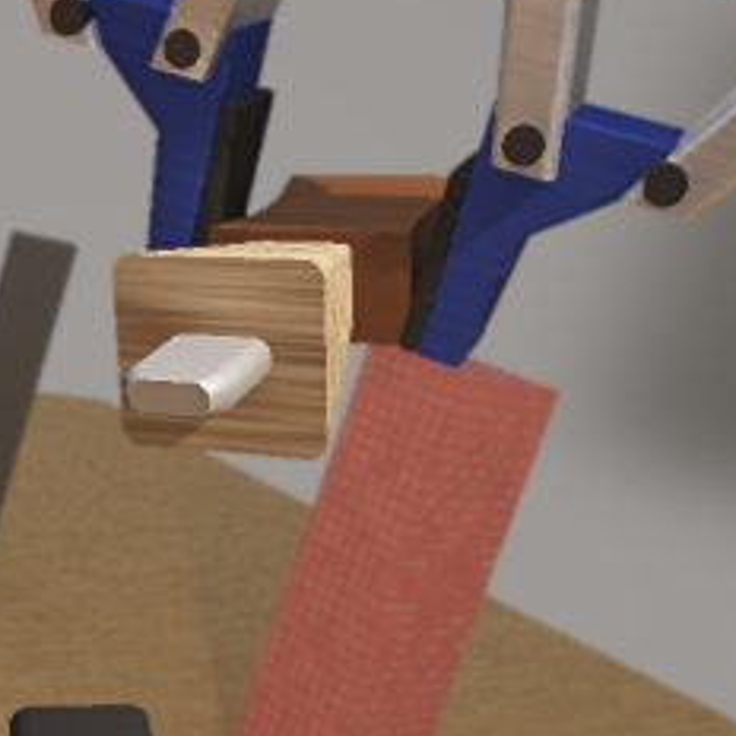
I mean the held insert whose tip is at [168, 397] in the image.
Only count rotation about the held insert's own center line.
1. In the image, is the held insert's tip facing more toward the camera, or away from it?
Toward
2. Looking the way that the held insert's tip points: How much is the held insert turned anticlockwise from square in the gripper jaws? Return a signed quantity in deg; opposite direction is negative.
-16
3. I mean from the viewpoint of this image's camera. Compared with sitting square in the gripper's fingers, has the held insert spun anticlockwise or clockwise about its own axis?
Anticlockwise
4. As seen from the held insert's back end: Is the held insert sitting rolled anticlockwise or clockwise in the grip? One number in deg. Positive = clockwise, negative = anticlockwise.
16
